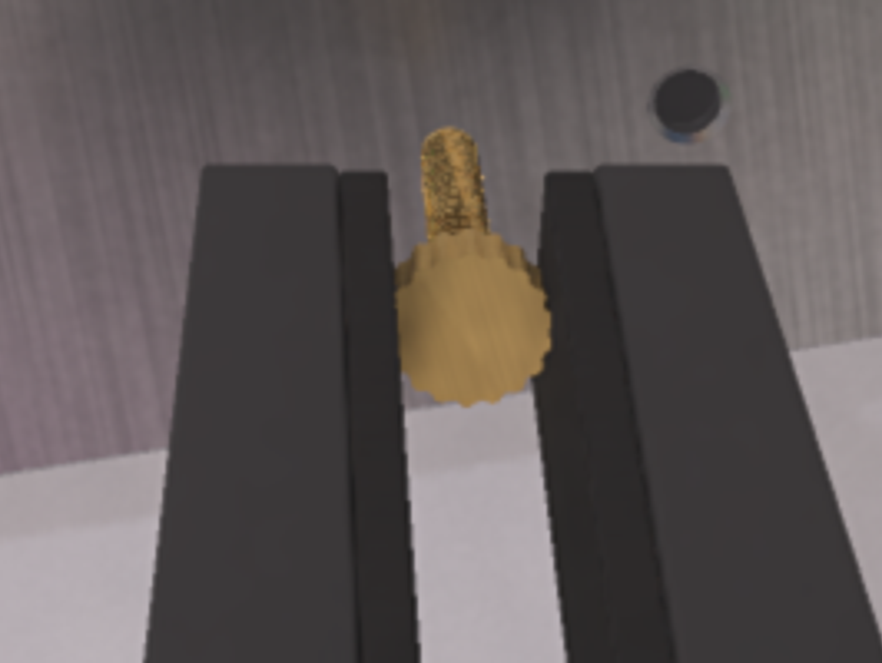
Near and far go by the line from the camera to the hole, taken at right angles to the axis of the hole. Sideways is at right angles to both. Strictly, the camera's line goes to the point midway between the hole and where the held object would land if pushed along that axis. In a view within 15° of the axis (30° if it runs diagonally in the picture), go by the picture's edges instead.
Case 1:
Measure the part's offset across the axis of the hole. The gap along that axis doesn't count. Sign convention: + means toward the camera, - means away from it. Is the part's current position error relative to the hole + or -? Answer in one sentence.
The error is +.
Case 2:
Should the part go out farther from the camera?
Yes
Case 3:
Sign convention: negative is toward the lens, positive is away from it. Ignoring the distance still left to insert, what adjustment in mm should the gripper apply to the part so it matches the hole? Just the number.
5.5
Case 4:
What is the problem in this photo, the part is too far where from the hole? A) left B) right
A
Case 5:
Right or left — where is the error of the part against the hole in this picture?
Left
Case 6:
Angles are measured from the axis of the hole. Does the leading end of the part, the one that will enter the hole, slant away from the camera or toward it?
away
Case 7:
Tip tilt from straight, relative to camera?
2° away from the camera.
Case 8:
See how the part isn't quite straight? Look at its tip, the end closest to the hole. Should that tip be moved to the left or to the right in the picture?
Left
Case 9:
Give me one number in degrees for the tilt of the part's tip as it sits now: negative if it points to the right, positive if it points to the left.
-2°
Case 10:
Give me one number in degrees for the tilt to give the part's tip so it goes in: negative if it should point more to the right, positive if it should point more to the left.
+2°
